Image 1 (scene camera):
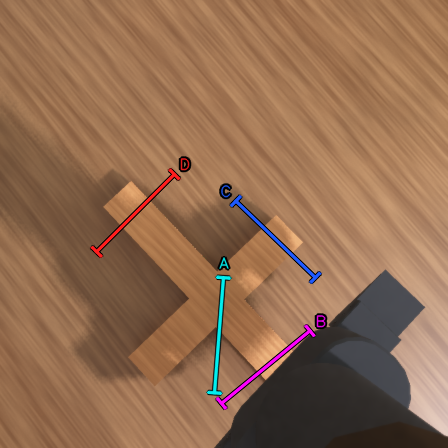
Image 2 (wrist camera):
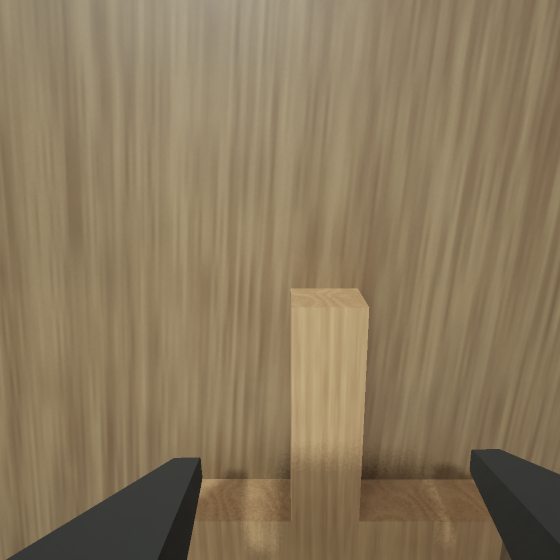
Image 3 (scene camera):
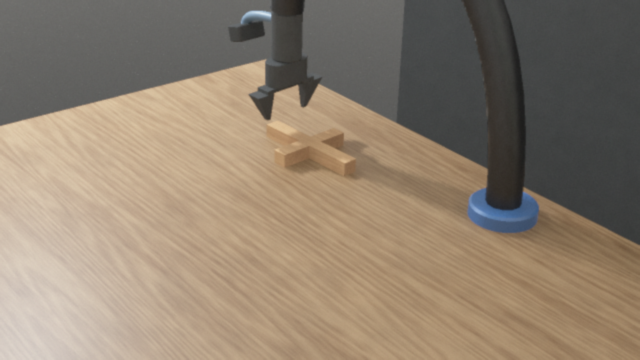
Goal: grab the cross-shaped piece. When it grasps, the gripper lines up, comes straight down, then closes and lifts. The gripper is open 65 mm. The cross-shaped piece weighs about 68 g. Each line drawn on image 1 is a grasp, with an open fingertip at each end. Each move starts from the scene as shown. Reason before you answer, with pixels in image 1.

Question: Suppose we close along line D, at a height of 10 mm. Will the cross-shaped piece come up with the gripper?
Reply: Open fingertips: (96, 251) and (174, 174)
Way in: clear.
The fingers overlap it by 10 mm from their tips.
Width at the pads: 21 mm
Once gripped, the pads press on it head-on.
Weight: about 68 g
Center of mass: (216, 298), 70 mm horizontally from the middle of where it's gripped
The pads can hold that.
Answer: Yes

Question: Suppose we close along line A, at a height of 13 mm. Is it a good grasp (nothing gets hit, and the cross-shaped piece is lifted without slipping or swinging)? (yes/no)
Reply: Open fingertips: (214, 392) and (223, 277)
Way in: a finger hits the cross-shaped piece at (219, 269).
Answer: no
